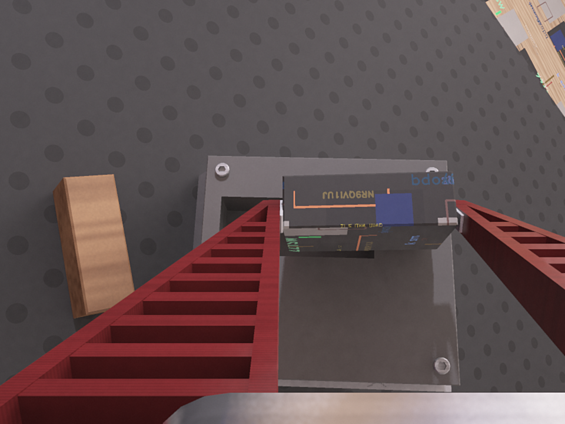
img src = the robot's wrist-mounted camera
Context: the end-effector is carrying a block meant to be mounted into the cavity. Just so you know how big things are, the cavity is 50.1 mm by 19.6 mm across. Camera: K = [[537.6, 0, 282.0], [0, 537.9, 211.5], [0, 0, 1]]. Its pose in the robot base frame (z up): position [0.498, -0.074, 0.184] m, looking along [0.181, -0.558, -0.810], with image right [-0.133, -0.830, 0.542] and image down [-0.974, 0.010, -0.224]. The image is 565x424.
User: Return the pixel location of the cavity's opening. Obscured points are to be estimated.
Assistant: (296, 226)
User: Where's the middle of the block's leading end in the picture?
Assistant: (361, 227)
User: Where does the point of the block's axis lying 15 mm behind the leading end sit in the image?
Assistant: (364, 214)
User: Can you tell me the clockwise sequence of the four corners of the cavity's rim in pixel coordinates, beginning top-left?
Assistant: (221, 196), (373, 199), (374, 258), (217, 254)
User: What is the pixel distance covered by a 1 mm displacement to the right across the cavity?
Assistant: 3.1
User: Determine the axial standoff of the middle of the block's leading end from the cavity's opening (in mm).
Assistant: 4.0
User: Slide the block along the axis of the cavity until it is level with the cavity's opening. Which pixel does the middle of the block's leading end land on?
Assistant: (360, 231)
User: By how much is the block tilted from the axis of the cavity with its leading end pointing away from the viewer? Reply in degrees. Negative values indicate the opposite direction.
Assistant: +1
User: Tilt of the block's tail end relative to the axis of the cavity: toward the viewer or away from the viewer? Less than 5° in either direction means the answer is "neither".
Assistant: neither
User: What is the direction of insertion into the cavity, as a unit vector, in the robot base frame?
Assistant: [-0.11, -0.55, -0.83]
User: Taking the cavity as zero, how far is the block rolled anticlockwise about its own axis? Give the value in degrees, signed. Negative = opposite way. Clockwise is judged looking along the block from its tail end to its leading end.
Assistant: +2
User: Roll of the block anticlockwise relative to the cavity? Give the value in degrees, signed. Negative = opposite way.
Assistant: +2
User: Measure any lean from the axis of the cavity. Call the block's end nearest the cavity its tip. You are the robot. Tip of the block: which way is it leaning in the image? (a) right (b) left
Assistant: a
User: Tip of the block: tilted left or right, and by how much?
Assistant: Right by 3°
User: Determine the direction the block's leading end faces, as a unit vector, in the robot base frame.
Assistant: [-0.12, -0.60, -0.79]
